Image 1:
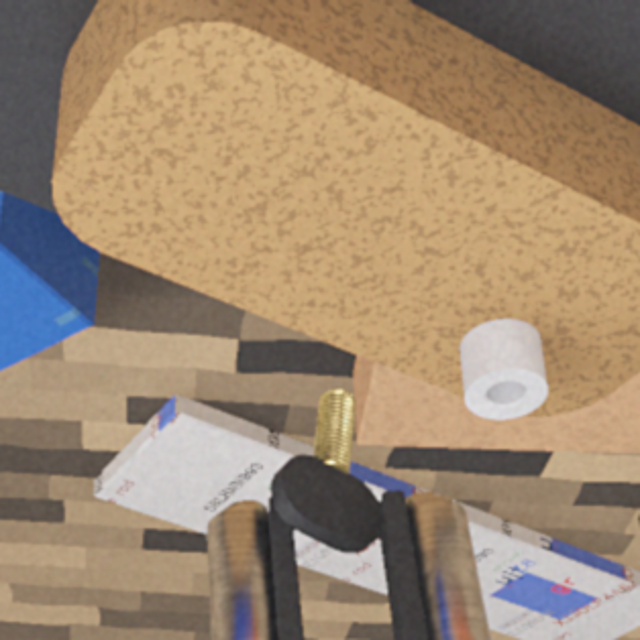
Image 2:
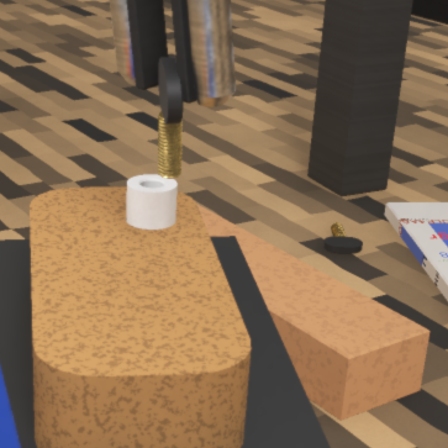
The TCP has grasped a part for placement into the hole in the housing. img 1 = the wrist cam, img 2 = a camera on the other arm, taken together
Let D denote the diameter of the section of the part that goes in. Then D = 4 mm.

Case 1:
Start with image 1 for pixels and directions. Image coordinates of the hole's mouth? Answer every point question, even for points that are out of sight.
[506, 394]
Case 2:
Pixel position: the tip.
[337, 401]
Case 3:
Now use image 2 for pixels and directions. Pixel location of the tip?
[169, 173]
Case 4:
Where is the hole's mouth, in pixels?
[152, 183]
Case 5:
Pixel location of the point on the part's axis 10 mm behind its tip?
[170, 118]
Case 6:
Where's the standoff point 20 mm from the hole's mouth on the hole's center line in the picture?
[155, 79]
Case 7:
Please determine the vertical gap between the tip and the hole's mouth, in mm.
11.0 mm
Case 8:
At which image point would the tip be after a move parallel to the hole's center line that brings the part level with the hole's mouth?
[167, 234]
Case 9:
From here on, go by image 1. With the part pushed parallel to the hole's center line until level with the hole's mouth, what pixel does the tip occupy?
[334, 323]
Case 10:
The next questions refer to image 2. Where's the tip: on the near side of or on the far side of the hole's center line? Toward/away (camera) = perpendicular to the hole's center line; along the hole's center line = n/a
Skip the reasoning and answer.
near side
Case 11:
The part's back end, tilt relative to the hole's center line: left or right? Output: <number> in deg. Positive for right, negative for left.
-2
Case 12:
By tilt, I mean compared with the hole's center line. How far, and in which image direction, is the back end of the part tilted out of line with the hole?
2° to the left
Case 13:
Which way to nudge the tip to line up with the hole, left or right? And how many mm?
left, 3.1 mm
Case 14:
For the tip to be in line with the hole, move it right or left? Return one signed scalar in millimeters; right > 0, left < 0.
-3.1
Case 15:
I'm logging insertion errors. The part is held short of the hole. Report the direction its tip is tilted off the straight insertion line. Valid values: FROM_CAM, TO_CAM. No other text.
FROM_CAM
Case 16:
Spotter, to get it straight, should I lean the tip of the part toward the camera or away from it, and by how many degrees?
Toward the camera, 10°
